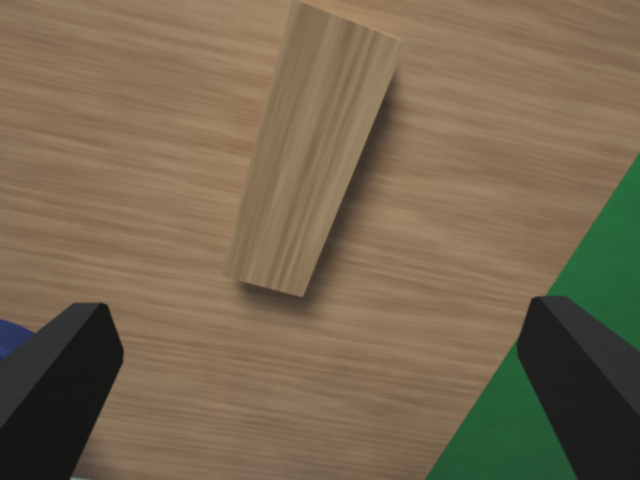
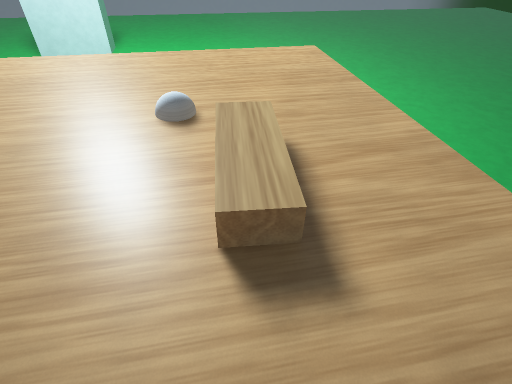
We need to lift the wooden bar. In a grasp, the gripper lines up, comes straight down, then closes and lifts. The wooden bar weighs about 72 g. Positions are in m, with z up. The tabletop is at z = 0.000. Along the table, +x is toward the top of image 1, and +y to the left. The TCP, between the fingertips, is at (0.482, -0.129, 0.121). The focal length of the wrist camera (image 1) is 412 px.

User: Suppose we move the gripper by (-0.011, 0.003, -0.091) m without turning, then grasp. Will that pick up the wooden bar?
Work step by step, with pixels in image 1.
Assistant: Open fingertips: (207, 190) and (412, 187)
Their height above the table: 0.030 m
Way in: clear.
Between the pads: nothing. They close 0.006 m short of it.
Answer: No.
